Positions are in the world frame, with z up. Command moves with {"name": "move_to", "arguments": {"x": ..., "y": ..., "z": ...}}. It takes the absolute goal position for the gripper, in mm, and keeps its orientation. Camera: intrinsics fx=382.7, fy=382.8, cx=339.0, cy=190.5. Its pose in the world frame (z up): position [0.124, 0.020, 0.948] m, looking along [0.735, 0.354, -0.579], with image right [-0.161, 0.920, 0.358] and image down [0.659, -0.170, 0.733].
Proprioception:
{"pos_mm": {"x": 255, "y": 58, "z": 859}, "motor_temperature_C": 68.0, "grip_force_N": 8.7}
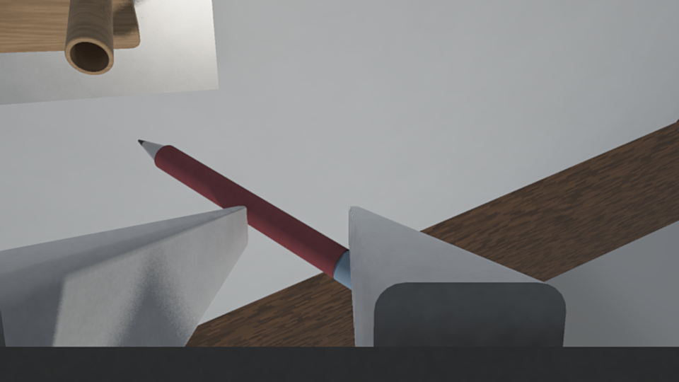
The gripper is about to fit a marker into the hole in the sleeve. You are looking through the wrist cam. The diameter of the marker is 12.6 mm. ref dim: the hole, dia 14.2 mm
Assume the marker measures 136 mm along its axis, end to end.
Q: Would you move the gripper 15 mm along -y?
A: {"name": "move_to", "arguments": {"x": 255, "y": 43, "z": 859}}
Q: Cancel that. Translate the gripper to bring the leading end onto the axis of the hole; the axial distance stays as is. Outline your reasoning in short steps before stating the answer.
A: Now at {"x": 255, "y": 58, "z": 859}
Move by {"x": -41, "y": -10, "z": 0}
x: 255 - 41 = 214
y: 58 - 10 = 48
z: 859 + 0 = 859
Final answer: {"name": "move_to", "arguments": {"x": 214, "y": 48, "z": 859}}
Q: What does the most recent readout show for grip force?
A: 8.7 N
